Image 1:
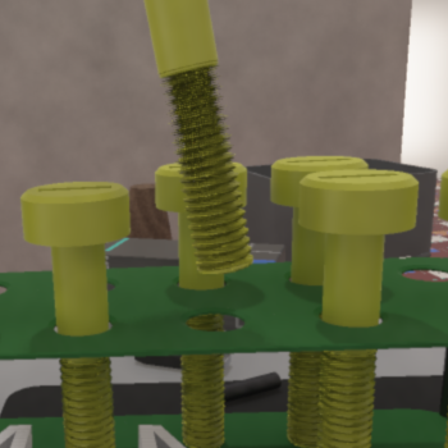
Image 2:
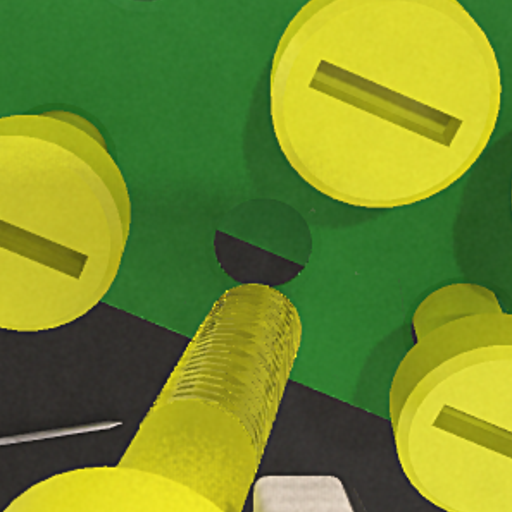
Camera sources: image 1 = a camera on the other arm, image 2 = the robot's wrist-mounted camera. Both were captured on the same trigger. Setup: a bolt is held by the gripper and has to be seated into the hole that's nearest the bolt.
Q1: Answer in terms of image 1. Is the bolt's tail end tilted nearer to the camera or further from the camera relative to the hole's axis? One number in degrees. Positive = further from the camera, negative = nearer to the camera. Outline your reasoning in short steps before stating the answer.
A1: If it were straight, the bolt would be seen about 74° from end-on
It's seen about 76° from end-on
Its tail end leans 76 - 74 = 2° further from the camera, so its tip points nearer to the camera
=> 2

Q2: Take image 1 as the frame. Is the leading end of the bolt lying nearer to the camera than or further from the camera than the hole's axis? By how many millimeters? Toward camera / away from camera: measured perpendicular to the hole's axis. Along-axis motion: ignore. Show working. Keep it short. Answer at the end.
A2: Image 1: tip at (225, 266), hole at (214, 318)
Image 2: tip at (254, 327), hole at (262, 246)
Let g be the gap along the axis, d the offset away from image 1's camera, and s the offset to the right in image 1
s ≈ 3.0 mm
In image 1 it looks 14.3 mm out along the axis: 0.94 g + 0.34 d = 14.3
In image 2 it looks 13.5 mm out along the axis: 0.35 g - 0.79 d + 0.5 s = 13.5
Solving: g = 17.8 mm, d = -7.3 mm
=> nearer, 7.3 mm
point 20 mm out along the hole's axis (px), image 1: (214, 252)
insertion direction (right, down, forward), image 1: [0.05, 0.96, 0.27]
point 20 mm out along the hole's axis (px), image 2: (262, 289)
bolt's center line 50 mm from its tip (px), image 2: (199, 446)
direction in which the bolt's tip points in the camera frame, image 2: [0.24, -0.31, 0.92]
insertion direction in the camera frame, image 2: [0.10, -0.41, 0.91]
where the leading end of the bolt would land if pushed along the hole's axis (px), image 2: (255, 286)
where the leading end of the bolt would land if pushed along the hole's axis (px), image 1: (225, 327)

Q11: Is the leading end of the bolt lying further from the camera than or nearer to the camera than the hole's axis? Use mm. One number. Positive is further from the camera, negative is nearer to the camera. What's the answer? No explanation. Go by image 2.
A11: 7.7
